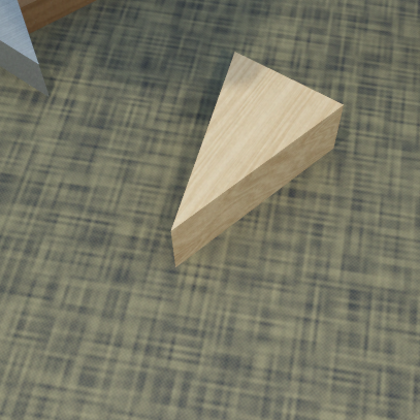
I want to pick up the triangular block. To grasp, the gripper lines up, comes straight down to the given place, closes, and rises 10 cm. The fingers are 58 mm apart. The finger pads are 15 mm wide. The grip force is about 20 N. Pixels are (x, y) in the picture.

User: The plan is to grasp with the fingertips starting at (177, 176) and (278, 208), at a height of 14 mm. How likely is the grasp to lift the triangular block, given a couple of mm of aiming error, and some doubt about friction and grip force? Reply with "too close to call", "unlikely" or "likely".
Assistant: likely
